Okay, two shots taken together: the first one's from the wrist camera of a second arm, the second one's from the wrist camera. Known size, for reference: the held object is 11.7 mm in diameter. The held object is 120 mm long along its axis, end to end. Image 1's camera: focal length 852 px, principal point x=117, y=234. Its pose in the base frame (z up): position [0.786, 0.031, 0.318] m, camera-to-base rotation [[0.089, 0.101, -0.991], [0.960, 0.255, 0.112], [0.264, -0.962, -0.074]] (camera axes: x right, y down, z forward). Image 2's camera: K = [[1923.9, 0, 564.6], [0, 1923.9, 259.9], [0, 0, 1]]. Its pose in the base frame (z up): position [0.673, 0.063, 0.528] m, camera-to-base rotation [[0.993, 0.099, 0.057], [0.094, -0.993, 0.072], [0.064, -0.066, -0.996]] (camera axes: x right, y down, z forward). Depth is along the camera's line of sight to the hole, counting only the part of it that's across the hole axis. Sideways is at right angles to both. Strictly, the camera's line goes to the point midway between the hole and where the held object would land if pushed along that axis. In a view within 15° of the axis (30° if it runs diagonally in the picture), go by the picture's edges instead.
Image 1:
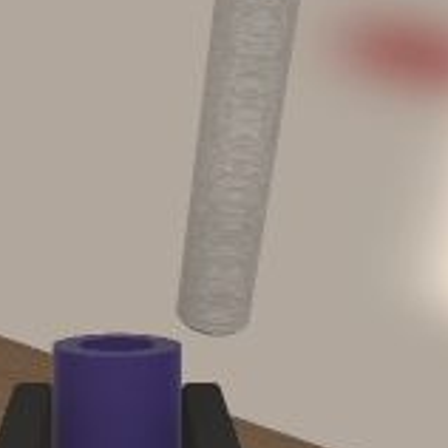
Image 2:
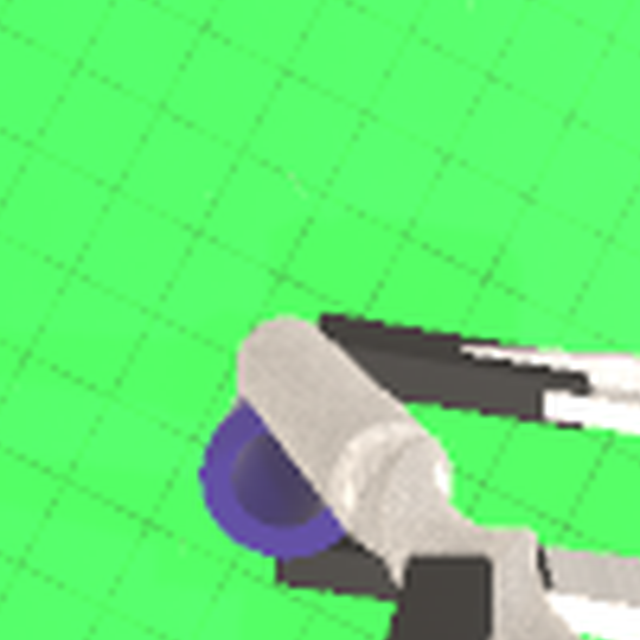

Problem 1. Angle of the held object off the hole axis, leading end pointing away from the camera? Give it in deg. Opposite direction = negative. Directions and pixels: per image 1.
19
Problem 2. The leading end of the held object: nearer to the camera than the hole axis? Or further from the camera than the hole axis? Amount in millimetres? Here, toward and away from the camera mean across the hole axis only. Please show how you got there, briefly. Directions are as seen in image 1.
Image 1: leading end at x=211, y=321, hole at x=117, y=344
Image 2: leading end at x=283, y=363, hole at x=282, y=479
Let g be the gap along the axis, d the offset away from image 1's camera, and s the offset to the right in image 1
s ≈ 15.0 mm
In image 1 it looks 3.6 mm out along the axis: 0.98 g + 0.17 d - 0.01 s = 3.6
In image 2 it looks -6.4 mm across the axis (right is positive): -0.97 d - 0.24 s = -6.4
Solving: g = 3.3 mm, d = 2.9 mm
So: 2.9 mm further
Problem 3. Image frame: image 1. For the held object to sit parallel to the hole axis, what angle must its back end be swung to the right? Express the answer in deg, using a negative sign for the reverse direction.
-6
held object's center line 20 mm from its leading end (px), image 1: x=228, y=204
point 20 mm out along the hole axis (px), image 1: x=117, y=217
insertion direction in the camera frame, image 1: [0.00, 1.00, 0.05]
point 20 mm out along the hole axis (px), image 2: x=253, y=533
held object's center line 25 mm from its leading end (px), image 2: x=328, y=413
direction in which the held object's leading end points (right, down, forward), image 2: [-0.33, -0.16, 0.93]
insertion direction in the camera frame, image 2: [0.02, -0.19, 0.98]
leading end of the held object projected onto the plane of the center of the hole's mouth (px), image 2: x=287, y=357
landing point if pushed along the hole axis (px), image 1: x=211, y=342
